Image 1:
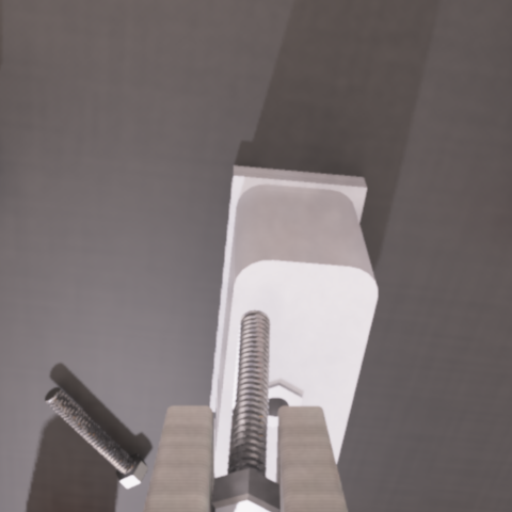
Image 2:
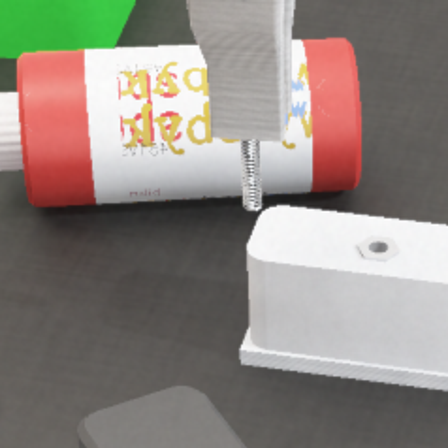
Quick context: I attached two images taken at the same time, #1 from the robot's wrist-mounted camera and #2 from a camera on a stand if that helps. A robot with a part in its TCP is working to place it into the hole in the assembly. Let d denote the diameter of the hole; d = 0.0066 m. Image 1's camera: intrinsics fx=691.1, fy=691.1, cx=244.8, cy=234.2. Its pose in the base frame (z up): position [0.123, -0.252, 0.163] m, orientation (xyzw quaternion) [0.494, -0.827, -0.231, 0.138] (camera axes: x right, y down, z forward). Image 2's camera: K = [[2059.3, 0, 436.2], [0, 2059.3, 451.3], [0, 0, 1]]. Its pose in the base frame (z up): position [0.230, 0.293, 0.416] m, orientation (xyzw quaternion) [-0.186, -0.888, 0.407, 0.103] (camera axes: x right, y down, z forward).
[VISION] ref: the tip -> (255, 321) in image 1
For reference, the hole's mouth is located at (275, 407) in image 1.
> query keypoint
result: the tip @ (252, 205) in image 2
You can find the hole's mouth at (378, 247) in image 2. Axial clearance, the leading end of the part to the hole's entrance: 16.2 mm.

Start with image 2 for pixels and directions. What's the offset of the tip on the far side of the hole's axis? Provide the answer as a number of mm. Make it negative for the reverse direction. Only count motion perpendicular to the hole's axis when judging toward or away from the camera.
-0.9

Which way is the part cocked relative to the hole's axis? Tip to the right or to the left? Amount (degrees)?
0°

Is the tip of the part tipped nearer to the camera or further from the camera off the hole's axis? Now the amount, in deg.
3° further
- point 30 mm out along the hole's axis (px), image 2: (379, 166)
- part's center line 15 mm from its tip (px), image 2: (250, 166)
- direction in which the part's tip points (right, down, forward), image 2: [-0.03, 0.73, 0.68]
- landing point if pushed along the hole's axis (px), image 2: (254, 249)
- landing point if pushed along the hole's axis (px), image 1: (254, 273)
